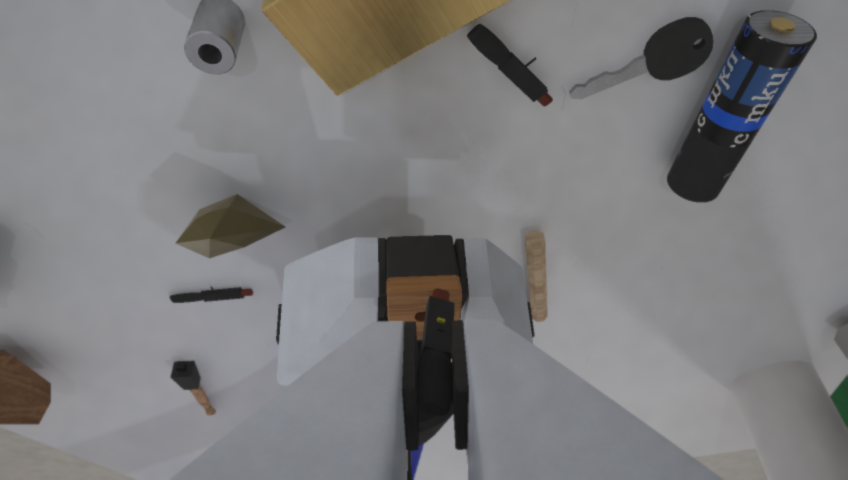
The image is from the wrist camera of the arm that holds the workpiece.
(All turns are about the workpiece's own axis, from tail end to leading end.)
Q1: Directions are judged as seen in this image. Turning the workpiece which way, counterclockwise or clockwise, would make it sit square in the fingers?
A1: counterclockwise
